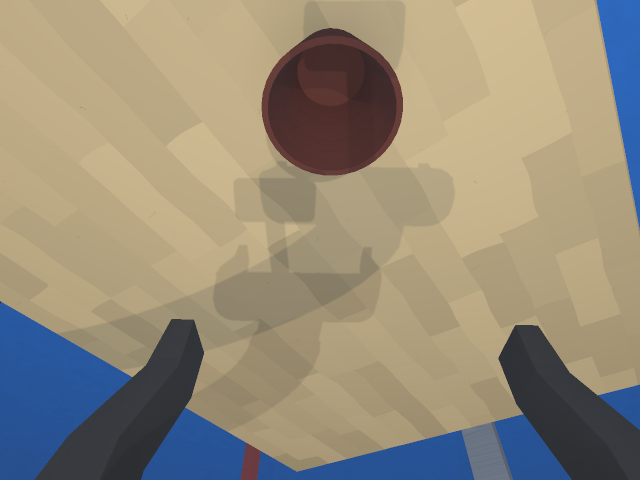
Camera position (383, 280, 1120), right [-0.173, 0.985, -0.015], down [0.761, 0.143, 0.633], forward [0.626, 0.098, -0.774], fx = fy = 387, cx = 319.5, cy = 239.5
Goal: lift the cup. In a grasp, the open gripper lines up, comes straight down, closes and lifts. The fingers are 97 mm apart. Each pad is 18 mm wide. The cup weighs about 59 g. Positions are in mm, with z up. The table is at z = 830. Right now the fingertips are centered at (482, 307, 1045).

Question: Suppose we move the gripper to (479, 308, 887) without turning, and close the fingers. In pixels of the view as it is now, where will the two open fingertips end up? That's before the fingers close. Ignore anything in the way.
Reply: (265, 125) and (420, 127)

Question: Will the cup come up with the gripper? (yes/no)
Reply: yes

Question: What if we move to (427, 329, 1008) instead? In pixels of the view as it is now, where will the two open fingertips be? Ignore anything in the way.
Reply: (299, 137) and (615, 142)

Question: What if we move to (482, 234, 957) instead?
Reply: (92, 165) and (296, 168)

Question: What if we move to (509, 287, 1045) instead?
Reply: (143, 375) and (416, 380)

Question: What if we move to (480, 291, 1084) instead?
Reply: (87, 459) and (506, 467)

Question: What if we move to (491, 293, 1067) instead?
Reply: (129, 412) and (471, 419)

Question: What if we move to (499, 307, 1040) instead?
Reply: (204, 352) and (478, 357)
